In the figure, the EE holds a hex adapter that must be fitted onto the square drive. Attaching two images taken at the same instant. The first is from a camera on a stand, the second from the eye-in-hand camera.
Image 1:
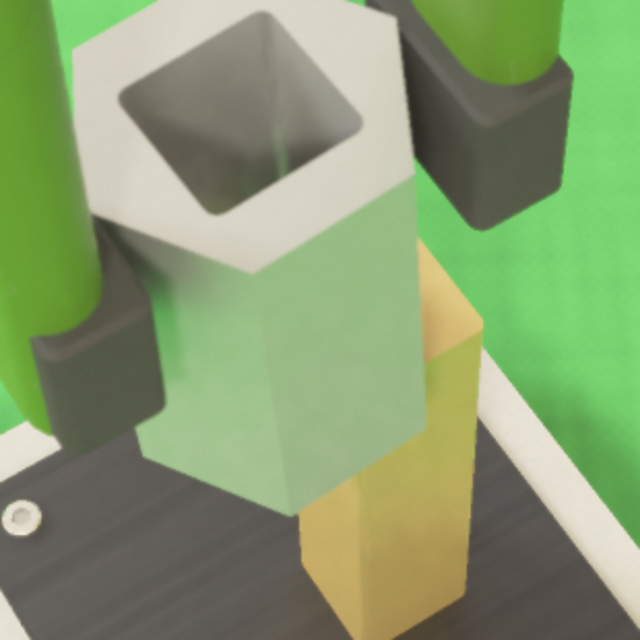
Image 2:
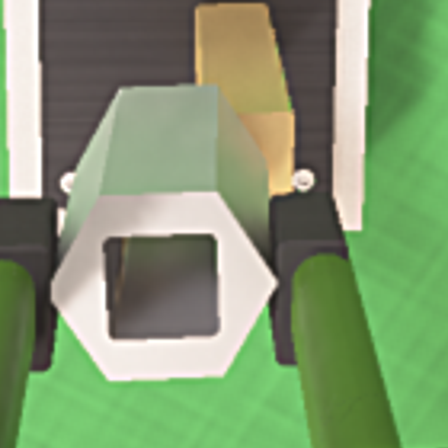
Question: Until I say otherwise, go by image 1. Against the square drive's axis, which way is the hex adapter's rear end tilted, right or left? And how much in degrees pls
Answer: Left, 2°

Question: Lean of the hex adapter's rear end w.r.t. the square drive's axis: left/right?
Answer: Left

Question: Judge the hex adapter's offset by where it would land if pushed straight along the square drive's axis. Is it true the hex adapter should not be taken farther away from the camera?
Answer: No

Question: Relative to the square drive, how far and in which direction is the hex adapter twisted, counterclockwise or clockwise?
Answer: It's twisted 2° counterclockwise.

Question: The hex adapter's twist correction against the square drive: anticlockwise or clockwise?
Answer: The twist correction is clockwise.

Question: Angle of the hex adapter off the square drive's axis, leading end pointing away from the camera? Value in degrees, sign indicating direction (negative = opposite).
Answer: 0

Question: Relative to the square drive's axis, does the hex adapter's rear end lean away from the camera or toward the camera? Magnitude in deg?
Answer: 0°
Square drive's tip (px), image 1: (383, 307)
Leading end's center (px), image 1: (279, 371)
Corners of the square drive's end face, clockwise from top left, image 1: (279, 288), (404, 219), (487, 326), (360, 399)
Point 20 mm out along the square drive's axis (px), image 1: (383, 177)
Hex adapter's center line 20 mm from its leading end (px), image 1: (260, 246)
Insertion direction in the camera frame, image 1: [0.02, 0.56, 0.83]
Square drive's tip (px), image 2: (248, 155)
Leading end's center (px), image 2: (172, 163)
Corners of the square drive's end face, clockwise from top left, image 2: (204, 113), (294, 112), (292, 196), (203, 197)
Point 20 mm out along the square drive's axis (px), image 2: (257, 214)
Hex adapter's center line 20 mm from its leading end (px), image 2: (167, 222)
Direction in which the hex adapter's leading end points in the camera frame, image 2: [-0.05, -0.22, 0.97]
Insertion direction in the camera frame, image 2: [-0.08, -0.23, 0.97]
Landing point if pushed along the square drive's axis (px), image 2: (172, 161)
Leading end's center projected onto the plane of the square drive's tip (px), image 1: (279, 375)

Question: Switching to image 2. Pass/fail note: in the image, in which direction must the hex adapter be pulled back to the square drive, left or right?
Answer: Right
